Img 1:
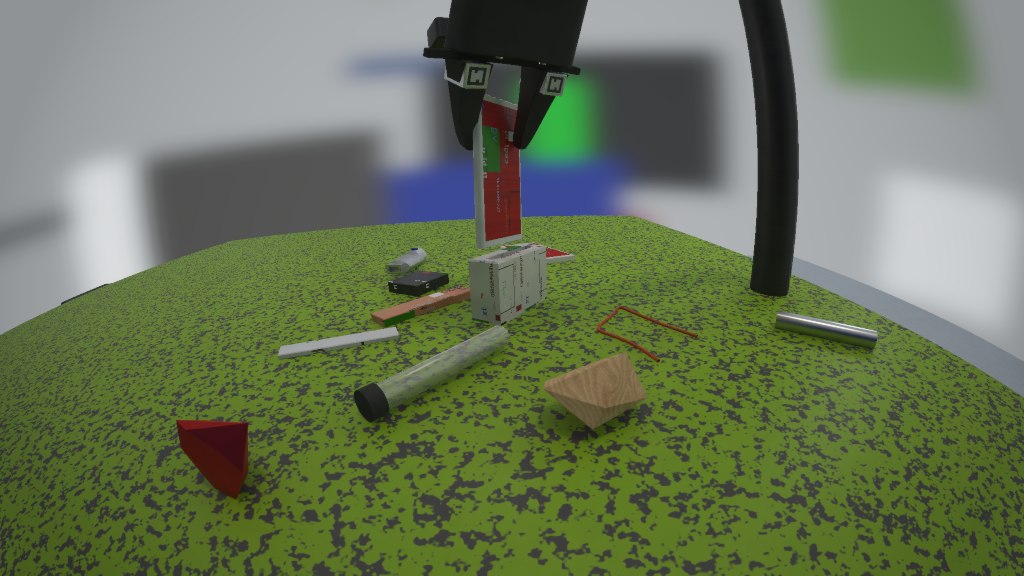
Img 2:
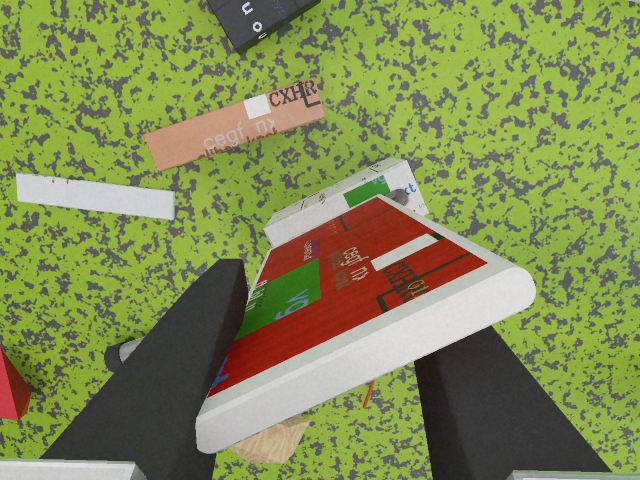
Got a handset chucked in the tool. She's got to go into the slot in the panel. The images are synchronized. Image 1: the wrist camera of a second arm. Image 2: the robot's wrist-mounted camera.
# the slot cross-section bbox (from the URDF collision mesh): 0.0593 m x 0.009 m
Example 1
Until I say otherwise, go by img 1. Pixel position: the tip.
(500,243)

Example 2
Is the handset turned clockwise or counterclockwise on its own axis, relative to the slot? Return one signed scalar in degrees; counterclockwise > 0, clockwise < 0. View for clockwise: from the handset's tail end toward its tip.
+1

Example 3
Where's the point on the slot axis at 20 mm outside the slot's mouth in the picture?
(510,226)

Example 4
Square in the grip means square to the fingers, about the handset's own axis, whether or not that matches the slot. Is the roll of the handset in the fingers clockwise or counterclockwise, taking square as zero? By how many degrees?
Counterclockwise, 28 degrees

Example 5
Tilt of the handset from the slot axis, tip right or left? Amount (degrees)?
Left, 1 degree

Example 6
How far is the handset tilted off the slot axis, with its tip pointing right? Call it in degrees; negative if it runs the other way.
-1

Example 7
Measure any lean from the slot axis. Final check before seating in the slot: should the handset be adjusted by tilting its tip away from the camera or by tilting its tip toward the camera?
It should be adjusted by tilting its tip 2° away from the camera.

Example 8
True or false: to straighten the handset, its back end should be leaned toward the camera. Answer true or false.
true

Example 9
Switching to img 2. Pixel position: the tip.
(326,228)

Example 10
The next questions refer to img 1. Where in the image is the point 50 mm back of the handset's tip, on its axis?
(498,178)

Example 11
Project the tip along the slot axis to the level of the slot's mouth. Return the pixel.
(501,253)

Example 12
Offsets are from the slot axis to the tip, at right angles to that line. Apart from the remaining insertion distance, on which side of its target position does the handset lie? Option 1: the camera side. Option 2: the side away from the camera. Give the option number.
1

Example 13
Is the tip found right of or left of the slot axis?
Left

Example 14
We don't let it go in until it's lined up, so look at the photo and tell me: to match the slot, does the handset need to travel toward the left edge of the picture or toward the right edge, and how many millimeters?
Toward the right edge, 8 mm

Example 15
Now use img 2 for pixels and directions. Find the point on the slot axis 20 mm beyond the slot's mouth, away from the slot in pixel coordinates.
(351,232)

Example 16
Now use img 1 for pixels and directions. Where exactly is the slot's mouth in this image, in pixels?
(511,251)

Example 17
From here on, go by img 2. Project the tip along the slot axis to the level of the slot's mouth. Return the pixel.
(326,225)

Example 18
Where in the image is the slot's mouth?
(347,223)

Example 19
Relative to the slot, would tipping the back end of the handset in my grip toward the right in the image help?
No

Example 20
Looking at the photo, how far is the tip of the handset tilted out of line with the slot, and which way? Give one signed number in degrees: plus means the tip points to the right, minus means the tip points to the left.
-2°

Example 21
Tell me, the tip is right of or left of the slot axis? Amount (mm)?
Left, 10 mm
